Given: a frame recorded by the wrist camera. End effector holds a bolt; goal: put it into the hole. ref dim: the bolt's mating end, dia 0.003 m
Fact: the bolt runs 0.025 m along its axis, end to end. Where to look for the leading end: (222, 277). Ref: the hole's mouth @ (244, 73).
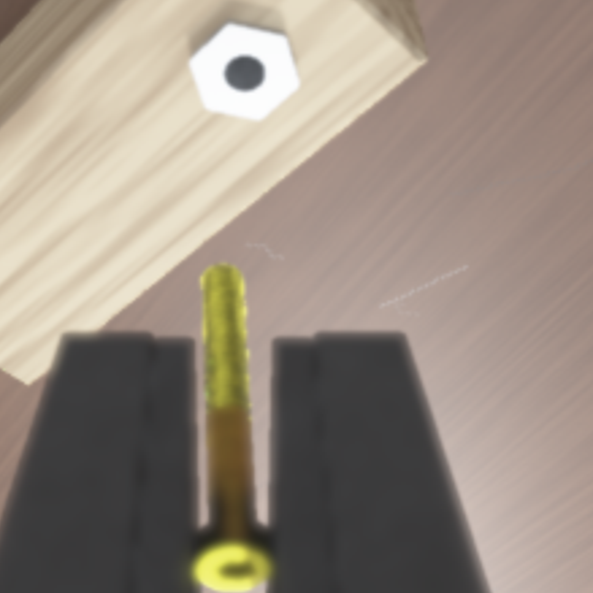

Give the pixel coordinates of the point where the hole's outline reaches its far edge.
(244, 93)

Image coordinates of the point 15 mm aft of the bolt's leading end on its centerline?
(229, 433)

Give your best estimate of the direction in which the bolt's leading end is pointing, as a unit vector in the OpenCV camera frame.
[-0.03, -0.69, 0.72]

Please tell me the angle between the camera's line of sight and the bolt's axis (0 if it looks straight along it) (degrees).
41°

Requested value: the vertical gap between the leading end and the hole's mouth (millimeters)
29 mm

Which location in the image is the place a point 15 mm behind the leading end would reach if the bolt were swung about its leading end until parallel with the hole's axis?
(220, 434)

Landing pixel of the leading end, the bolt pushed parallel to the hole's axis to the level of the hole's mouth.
(224, 66)

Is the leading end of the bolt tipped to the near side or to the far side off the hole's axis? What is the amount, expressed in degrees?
0°

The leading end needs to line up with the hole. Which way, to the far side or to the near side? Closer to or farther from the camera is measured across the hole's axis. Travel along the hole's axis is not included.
far side

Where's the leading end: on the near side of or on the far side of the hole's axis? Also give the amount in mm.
near side, 1 mm

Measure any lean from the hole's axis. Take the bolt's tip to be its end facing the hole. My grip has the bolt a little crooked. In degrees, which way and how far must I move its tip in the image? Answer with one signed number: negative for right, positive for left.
-2°

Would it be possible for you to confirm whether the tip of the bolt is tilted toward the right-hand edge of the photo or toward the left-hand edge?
It is tilted toward the left-hand edge.
